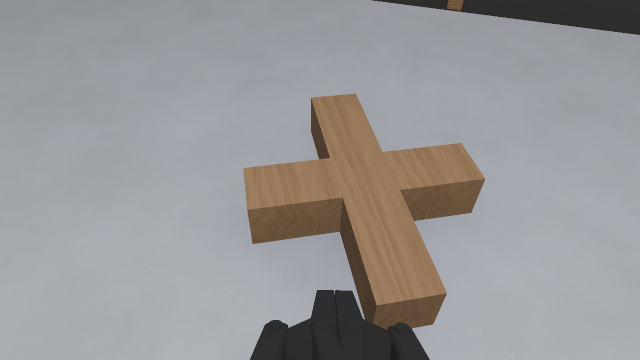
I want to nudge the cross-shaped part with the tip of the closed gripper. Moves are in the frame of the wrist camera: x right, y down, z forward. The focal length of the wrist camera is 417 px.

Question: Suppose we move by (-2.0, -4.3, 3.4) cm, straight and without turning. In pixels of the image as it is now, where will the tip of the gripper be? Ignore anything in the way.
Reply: (290, 199)

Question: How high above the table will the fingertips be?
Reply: 2.1 cm

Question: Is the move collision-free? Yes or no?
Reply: No
